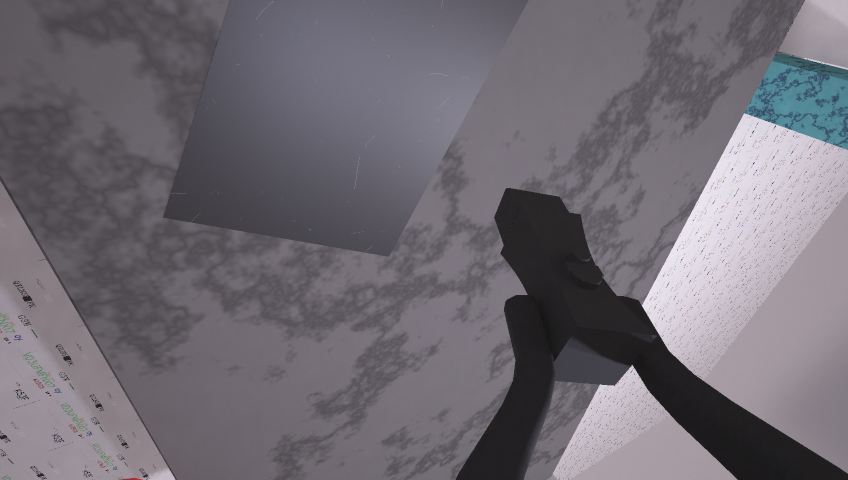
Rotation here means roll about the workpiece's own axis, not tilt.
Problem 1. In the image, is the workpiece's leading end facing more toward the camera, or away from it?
away
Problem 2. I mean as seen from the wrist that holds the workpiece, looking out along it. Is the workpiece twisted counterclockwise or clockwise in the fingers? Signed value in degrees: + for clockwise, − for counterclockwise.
11
